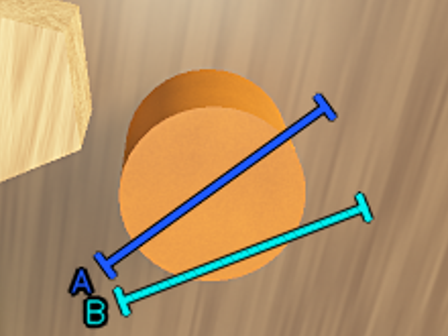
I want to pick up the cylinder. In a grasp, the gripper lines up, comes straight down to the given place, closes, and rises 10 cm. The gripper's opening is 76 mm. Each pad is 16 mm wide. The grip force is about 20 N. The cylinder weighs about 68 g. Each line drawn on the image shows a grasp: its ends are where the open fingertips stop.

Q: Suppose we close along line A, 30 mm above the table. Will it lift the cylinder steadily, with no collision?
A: Yes
